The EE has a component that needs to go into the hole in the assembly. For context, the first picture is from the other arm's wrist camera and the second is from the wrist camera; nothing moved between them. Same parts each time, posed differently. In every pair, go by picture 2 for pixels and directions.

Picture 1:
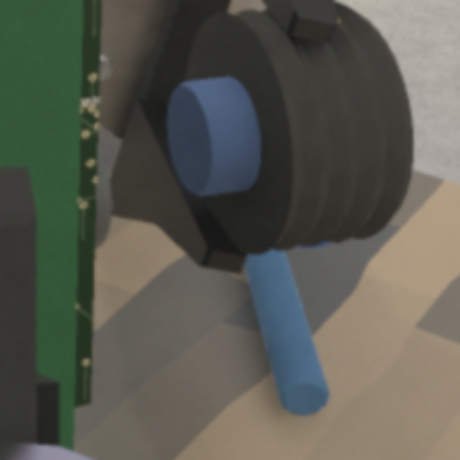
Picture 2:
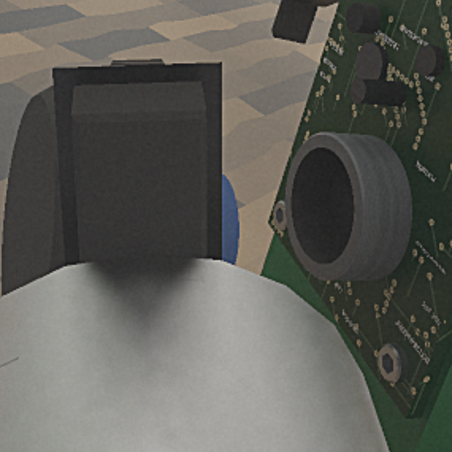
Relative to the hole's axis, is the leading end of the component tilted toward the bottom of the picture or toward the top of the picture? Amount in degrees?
1° down
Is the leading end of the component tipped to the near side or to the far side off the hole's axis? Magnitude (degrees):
4° to the near side
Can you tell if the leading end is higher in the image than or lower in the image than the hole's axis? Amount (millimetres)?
4.4 mm lower

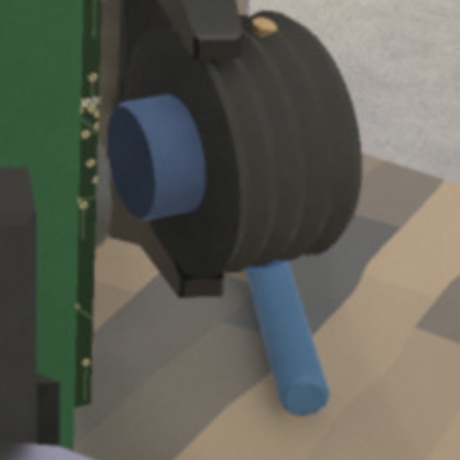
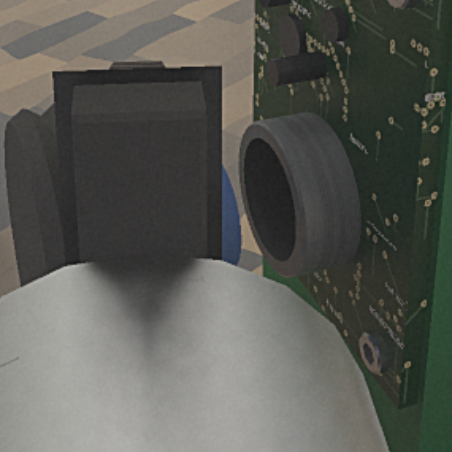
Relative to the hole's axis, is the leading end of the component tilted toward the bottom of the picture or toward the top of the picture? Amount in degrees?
0°
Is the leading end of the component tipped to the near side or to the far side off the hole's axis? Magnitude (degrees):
0°
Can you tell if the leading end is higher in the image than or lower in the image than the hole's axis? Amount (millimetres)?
0.0 mm

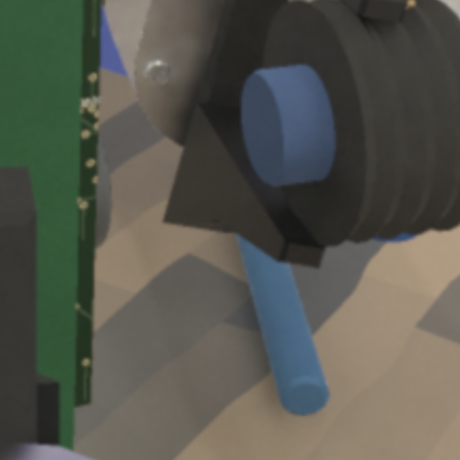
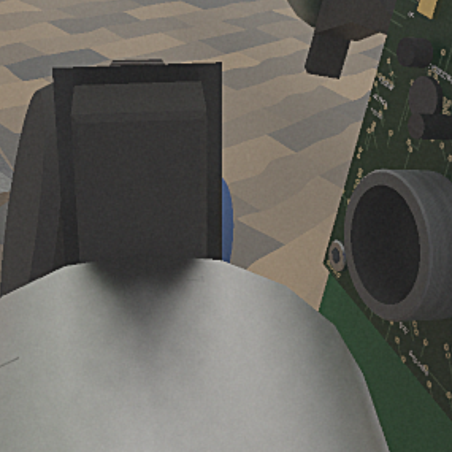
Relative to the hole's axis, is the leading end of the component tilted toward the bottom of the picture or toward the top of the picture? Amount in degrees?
5° down
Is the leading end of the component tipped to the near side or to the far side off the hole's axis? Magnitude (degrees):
6° to the near side
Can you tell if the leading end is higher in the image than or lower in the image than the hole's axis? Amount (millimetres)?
1.5 mm higher

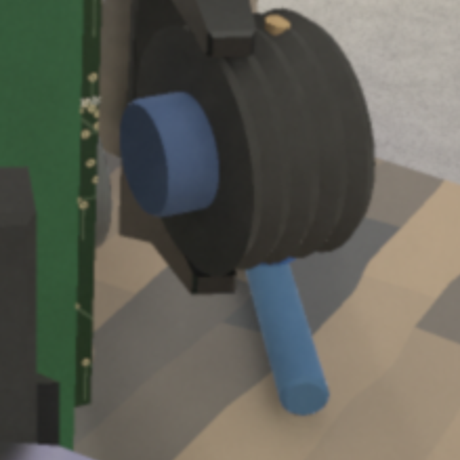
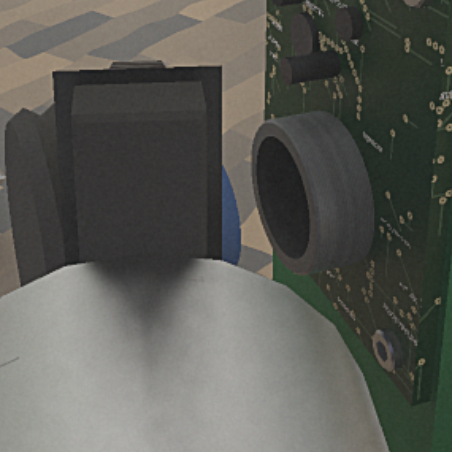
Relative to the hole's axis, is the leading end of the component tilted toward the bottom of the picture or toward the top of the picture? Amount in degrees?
0°
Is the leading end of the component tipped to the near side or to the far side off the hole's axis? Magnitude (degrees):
0°
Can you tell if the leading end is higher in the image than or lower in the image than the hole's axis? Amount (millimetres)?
0.1 mm higher

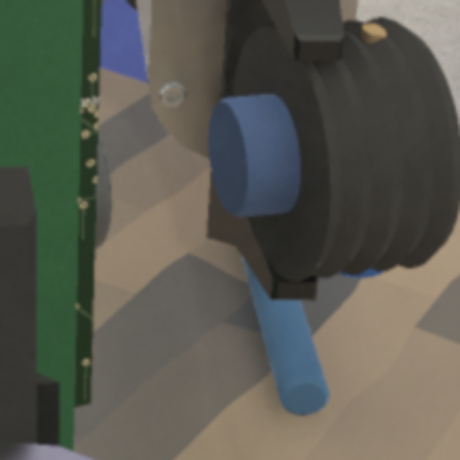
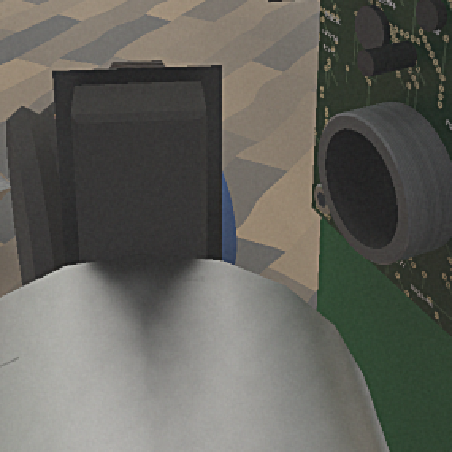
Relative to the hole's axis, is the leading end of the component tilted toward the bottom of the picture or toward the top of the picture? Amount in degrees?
5° down
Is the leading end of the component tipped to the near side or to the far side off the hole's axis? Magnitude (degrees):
7° to the near side
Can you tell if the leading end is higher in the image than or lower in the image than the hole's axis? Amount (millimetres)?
2.4 mm higher
